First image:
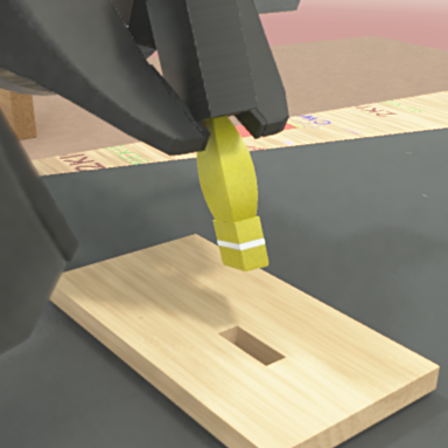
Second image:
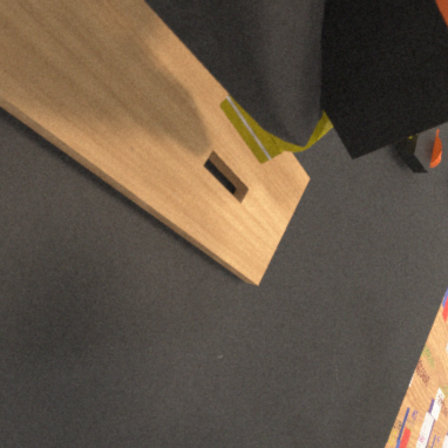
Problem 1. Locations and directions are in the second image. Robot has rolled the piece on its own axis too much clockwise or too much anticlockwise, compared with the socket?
clockwise

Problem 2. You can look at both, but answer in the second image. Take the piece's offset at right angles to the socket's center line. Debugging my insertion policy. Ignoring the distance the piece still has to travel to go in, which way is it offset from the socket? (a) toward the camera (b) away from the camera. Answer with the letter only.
a

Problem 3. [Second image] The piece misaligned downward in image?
No

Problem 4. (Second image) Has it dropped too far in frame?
No

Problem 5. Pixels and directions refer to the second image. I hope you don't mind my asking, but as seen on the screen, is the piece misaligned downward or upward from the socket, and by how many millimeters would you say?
Upward, 11.2 mm

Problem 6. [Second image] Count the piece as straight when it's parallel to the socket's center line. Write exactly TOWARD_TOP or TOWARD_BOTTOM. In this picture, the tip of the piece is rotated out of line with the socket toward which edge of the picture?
TOWARD_BOTTOM

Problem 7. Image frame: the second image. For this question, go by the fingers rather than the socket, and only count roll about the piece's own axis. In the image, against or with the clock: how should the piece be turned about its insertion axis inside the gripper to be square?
against the clock

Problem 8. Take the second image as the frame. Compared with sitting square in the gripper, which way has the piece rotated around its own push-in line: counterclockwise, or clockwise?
It has rotated clockwise, by 18.6 degrees.

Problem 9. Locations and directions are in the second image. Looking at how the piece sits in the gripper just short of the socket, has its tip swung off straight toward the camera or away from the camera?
Its tip has swung 15.4° away from the camera.
